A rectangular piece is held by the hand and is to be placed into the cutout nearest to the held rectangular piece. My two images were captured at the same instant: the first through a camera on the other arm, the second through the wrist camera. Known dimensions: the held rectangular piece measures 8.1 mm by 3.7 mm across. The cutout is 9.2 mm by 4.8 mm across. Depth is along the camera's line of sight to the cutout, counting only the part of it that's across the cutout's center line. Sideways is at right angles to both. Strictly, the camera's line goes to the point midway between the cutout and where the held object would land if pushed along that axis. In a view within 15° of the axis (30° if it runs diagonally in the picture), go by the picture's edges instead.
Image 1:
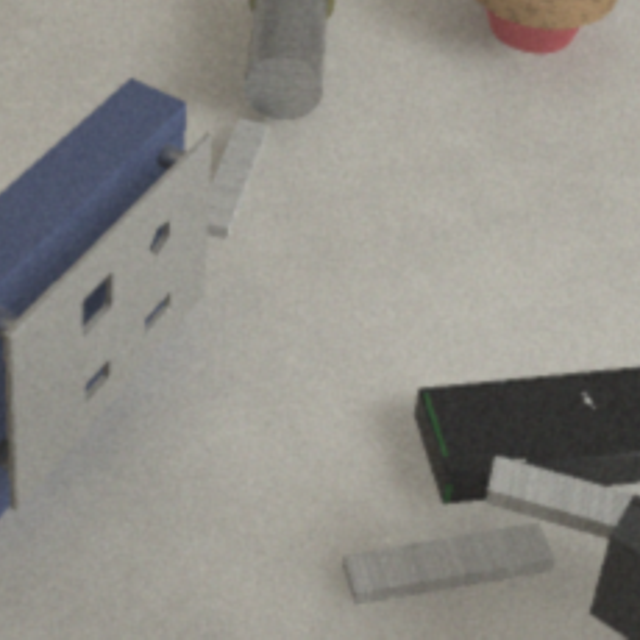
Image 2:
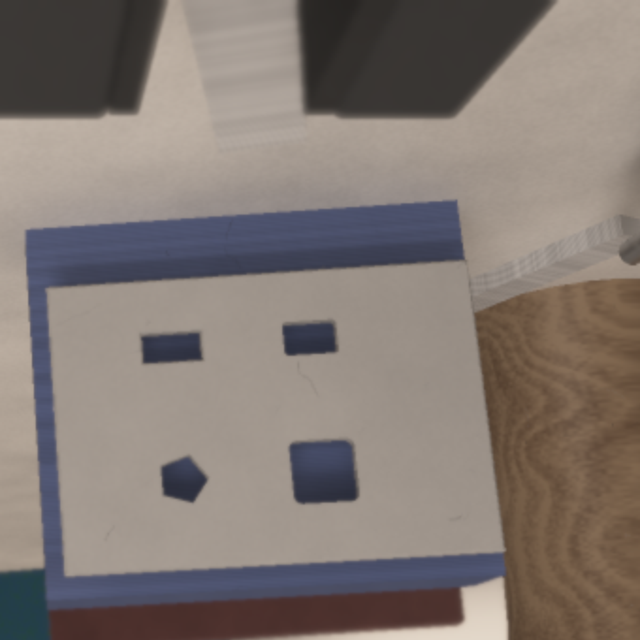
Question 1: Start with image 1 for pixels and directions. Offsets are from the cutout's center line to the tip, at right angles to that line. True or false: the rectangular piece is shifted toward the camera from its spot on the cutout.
True
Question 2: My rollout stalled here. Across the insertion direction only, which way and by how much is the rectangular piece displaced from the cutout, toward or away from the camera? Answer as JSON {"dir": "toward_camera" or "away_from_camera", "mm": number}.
{"dir": "toward_camera", "mm": 2.6}
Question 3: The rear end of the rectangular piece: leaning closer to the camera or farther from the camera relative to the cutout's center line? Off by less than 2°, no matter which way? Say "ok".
farther
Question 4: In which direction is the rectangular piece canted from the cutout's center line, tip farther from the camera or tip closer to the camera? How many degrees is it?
closer, 8°
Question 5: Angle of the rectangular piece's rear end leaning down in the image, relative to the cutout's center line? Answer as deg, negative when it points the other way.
-12
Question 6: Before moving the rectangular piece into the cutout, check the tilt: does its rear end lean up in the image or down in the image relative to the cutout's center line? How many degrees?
up, 12°
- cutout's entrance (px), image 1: (157, 314)
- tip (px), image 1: (490, 479)
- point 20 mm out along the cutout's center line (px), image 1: (239, 357)
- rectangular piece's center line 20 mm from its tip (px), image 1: (600, 511)
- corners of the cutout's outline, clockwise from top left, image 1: (170, 291), (170, 308), (145, 336), (145, 319)
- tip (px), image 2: (262, 129)
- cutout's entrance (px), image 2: (172, 346)
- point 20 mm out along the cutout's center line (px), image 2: (187, 301)
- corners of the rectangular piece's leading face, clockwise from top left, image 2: (218, 116), (305, 104), (307, 141), (219, 153)
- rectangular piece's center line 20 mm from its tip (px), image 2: (243, 17)
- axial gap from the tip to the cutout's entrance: 75.1 mm
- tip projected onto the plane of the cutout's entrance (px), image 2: (175, 365)
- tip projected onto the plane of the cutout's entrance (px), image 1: (157, 304)
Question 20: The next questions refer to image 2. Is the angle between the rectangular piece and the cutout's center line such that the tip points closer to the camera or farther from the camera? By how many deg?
farther, 6°
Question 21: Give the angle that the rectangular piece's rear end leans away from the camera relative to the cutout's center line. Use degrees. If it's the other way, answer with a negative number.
-6
